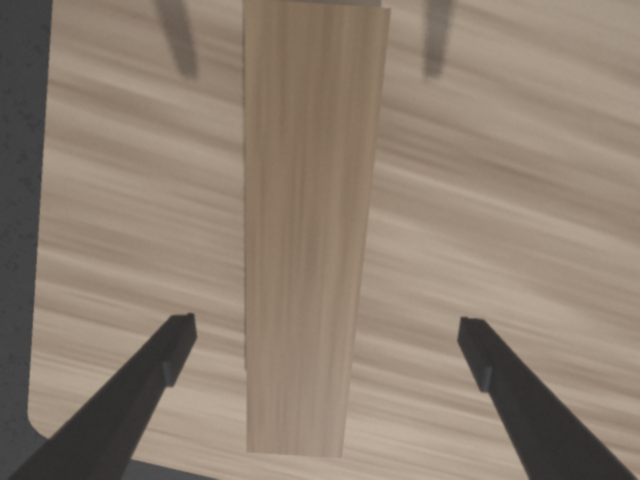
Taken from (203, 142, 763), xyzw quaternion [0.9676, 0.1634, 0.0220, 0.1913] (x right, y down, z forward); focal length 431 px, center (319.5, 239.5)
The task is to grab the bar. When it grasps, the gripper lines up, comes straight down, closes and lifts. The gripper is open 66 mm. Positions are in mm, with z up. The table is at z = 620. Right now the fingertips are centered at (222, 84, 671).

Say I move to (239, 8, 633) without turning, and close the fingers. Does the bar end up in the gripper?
Yes
